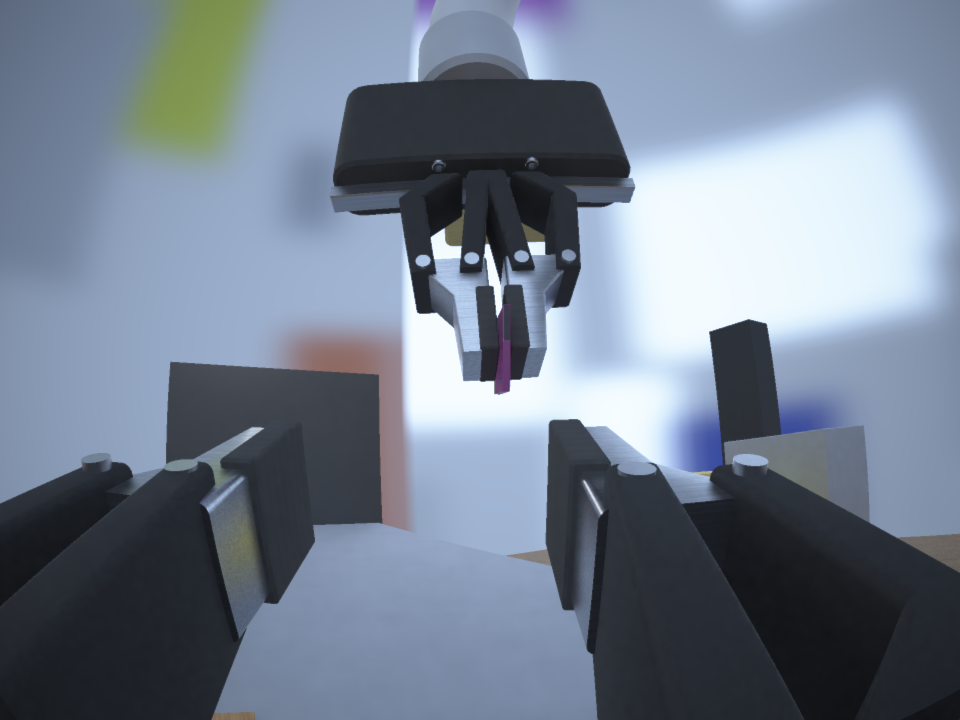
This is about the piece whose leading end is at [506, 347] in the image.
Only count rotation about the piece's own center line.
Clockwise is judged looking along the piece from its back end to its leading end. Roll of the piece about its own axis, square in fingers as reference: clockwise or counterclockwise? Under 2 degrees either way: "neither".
counterclockwise
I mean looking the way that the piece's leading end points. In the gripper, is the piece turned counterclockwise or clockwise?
counterclockwise
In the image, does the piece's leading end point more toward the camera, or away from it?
toward
